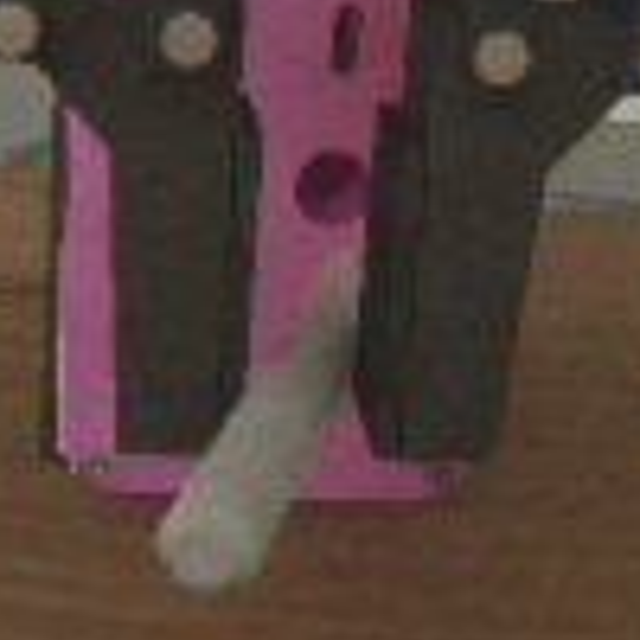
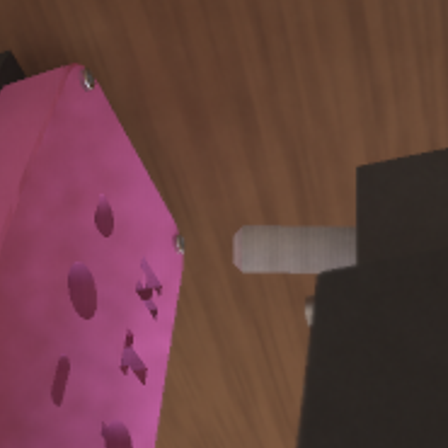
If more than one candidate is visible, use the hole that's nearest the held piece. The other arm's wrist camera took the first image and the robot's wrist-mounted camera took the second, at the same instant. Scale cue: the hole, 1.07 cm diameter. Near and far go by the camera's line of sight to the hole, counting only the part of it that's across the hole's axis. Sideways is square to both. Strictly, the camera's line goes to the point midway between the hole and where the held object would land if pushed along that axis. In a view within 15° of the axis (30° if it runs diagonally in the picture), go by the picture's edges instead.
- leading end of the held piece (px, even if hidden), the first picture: [363, 274]
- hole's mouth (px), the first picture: [334, 188]
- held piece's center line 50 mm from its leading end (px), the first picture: [262, 452]
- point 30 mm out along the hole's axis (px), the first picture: [364, 256]
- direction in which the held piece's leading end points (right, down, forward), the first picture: [0.20, -0.19, 0.96]
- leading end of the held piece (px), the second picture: [234, 249]
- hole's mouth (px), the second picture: [83, 290]
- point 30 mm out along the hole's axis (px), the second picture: [237, 259]
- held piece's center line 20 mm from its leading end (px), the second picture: [351, 249]
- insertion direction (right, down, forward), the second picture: [-0.96, 0.18, 0.24]
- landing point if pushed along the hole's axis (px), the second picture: [85, 280]
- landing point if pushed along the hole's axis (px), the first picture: [333, 205]

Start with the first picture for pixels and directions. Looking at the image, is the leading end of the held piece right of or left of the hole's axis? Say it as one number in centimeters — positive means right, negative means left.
-0.1

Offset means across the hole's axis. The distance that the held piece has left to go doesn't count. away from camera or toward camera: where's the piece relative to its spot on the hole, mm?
away from camera, 2 mm

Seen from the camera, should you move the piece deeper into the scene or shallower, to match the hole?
Shallower

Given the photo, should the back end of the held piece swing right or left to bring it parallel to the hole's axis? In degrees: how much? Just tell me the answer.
right, 17°

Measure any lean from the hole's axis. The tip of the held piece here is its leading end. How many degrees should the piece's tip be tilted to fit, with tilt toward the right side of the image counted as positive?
-17°
